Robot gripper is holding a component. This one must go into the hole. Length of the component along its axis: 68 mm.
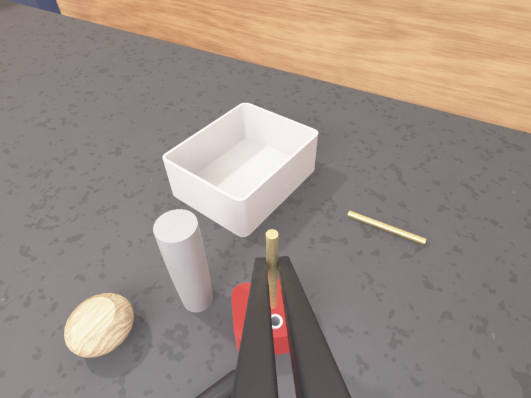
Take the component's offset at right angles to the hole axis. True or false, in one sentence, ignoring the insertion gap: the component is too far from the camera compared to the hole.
True, it is too far from the camera.
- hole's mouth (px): [275, 321]
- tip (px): [272, 304]
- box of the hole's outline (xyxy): [270, 316, 280, 326]
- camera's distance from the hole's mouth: 24.2 cm
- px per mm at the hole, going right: 1.6
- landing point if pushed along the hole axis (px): [272, 317]
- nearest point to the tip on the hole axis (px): [275, 308]
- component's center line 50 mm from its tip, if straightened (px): [272, 256]
